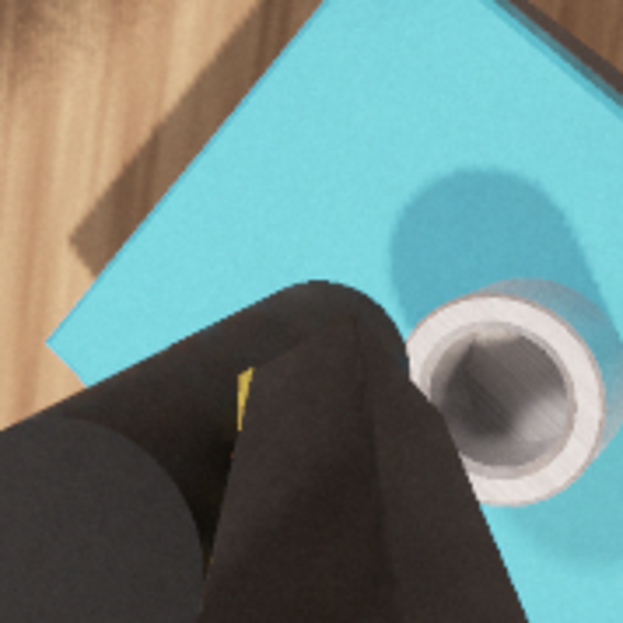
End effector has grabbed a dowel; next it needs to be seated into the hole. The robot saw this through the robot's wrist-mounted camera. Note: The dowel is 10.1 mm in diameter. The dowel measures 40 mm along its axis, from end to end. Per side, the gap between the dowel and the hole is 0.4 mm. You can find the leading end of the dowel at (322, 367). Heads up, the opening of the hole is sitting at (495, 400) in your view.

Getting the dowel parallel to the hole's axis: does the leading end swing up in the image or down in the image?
down

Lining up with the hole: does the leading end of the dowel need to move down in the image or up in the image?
down

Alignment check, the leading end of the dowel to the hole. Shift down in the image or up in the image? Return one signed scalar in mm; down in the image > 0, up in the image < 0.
8

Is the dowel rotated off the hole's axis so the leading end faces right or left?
left

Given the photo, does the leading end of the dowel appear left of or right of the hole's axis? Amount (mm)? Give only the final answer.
left, 2 mm

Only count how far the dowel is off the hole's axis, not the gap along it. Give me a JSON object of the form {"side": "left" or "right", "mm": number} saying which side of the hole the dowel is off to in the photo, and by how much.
{"side": "left", "mm": 2}
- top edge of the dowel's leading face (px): (322, 280)
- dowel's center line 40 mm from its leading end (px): (65, 560)
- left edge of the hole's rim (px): (426, 395)
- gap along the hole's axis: 39 mm
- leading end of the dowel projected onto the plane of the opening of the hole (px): (473, 301)
